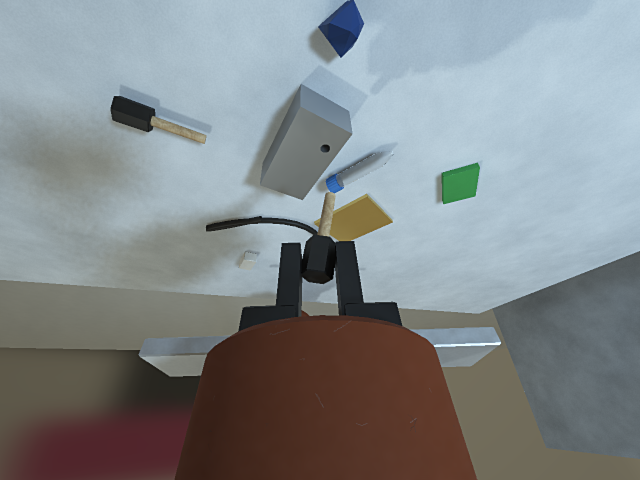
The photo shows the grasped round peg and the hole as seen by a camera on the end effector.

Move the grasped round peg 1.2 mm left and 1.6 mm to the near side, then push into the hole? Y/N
No. Tilt the grasped round peg's rear end 11 degrees right, pivoting on its tip. Then make that move, and push it straight in.

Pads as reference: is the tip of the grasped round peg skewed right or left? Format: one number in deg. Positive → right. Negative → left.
11
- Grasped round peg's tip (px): [330, 195]
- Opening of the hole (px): [325, 148]
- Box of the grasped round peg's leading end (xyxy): [325, 192, 335, 199]
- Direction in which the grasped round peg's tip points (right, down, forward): [0.15, -0.84, 0.52]
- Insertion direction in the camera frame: [-0.03, -0.85, 0.53]
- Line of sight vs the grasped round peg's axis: 48 degrees
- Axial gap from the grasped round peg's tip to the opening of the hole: 38.0 mm
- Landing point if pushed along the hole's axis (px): [327, 150]
